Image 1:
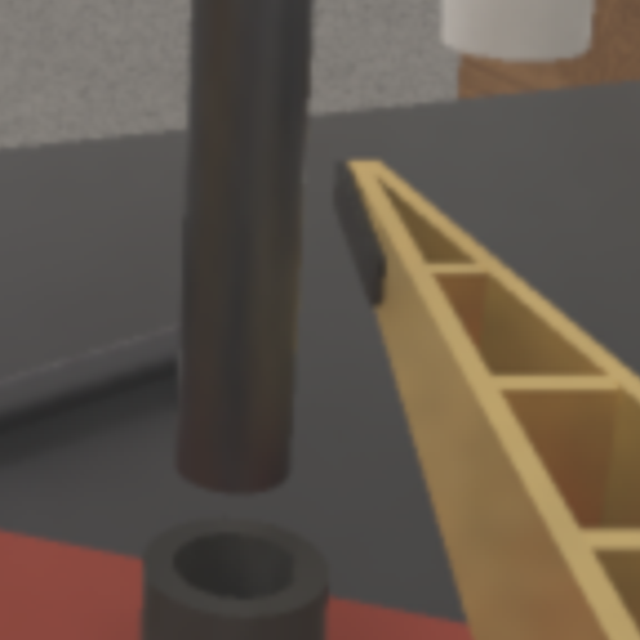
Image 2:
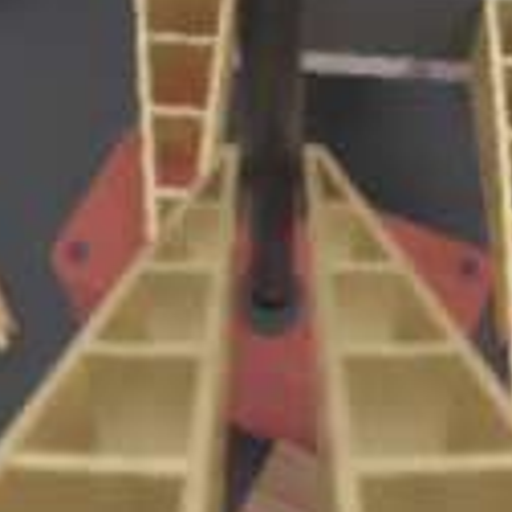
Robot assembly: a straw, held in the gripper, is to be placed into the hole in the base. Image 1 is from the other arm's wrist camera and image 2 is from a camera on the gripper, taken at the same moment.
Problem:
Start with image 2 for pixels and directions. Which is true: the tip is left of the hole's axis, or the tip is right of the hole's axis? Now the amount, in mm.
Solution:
0 mm
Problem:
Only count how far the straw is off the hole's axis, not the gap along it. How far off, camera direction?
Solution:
2 mm too close to the camera.
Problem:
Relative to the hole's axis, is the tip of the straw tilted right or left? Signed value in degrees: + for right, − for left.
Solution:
0
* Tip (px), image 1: (232, 466)
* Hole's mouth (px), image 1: (235, 564)
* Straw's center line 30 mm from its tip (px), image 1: (250, 54)
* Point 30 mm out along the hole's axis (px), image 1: (252, 160)
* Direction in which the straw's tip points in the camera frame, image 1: [-0.01, 0.97, 0.26]
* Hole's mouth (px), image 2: (270, 289)
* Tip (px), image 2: (271, 282)
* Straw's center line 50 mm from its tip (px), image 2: (271, 137)
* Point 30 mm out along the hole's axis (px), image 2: (270, 216)
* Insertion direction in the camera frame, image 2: [0.00, 0.57, 0.82]
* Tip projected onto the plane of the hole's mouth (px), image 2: (271, 297)
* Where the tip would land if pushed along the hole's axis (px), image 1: (228, 553)
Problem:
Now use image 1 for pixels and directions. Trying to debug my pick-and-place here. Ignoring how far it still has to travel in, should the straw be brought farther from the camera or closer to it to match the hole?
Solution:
Closer
